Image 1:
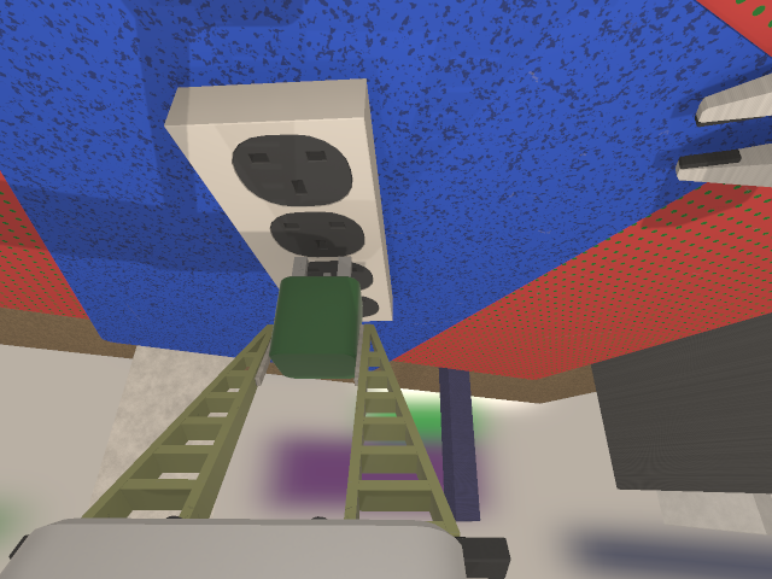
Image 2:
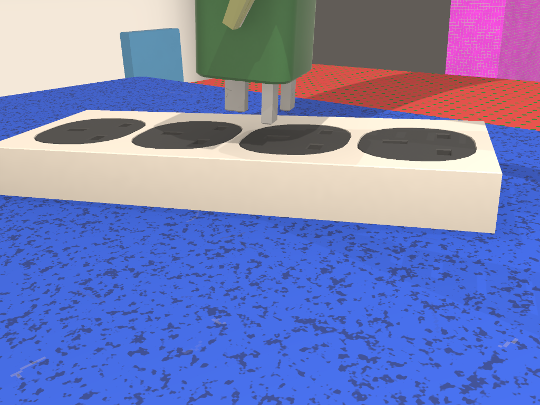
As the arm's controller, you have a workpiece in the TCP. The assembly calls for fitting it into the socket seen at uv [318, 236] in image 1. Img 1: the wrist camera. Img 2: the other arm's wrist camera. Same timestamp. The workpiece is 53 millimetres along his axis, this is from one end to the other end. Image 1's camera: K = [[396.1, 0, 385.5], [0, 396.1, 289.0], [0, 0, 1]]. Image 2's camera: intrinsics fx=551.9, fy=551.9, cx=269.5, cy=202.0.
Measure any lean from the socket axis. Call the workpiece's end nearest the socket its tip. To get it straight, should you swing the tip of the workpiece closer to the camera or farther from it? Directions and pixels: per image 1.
closer
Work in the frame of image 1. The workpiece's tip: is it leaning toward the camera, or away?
away
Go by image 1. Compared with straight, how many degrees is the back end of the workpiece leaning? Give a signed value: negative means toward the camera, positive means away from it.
-5°
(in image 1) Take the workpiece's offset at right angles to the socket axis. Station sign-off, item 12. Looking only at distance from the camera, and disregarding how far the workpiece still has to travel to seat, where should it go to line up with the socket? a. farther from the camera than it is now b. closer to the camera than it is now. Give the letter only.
b
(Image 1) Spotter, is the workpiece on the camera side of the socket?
No
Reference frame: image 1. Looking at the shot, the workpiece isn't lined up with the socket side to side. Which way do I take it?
Left
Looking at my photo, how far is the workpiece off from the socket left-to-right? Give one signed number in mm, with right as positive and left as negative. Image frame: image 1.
+5.5 mm
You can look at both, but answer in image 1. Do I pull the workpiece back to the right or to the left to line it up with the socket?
left
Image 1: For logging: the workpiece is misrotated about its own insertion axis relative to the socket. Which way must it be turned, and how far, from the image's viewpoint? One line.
counterclockwise 3 degrees
